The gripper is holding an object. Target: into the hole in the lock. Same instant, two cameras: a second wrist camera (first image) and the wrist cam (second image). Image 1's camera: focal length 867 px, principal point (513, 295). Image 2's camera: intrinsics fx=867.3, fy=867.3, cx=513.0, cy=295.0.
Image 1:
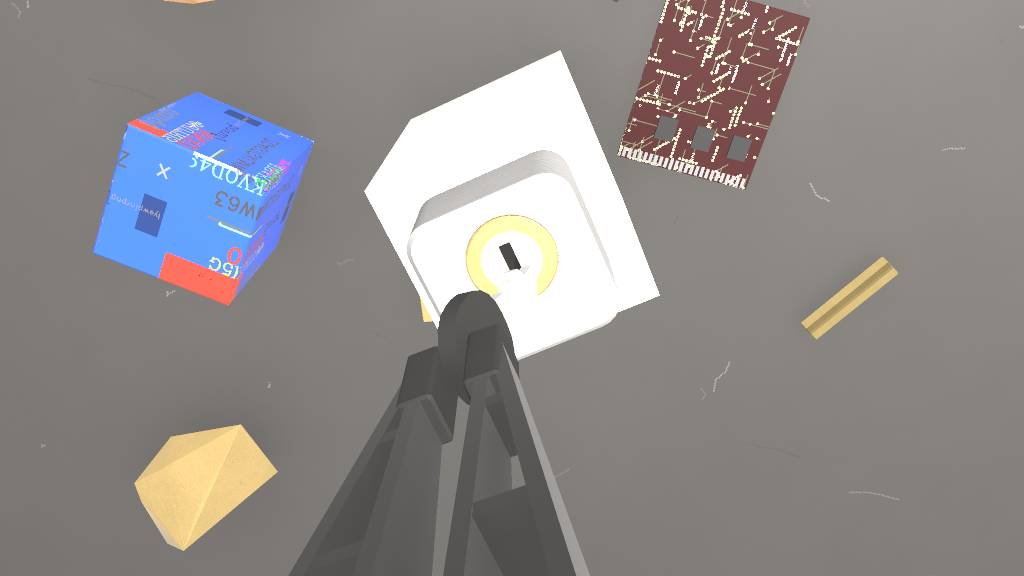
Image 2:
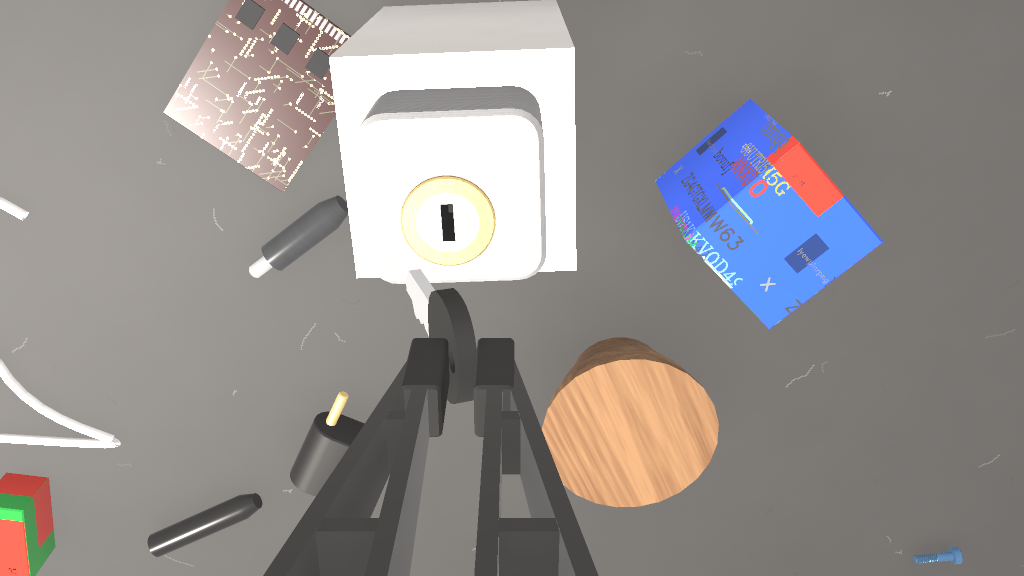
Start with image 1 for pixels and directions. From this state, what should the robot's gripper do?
Swing the object's rear end 17.9° right and 8.8° to the near side, pivoting on its tip. Roll it 2.2° counterclockwise, as seen from its rear end. Shift the object 3.8 mm left and 6.5 mm to the far side. Then guide it straight in.
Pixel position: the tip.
(528, 271)
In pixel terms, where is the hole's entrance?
(511, 260)
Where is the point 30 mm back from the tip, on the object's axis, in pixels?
(477, 349)
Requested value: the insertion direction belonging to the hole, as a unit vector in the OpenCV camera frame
[0.01, -0.38, 0.93]
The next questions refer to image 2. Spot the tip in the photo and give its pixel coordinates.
(411, 283)
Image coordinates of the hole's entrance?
(447, 222)
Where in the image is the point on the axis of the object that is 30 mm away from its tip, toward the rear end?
(452, 346)
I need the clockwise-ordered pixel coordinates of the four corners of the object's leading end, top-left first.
(405, 278), (417, 277), (418, 288), (406, 290)
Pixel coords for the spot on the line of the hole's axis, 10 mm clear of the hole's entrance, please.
(444, 238)
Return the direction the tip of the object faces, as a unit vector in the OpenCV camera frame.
[-0.34, -0.39, 0.86]
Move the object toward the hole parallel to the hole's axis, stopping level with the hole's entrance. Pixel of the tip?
(422, 240)
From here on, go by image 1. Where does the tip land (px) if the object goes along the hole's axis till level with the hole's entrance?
(528, 235)
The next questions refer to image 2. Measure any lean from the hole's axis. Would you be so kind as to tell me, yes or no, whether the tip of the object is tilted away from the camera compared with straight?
Yes
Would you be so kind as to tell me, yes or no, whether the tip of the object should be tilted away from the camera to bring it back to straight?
No
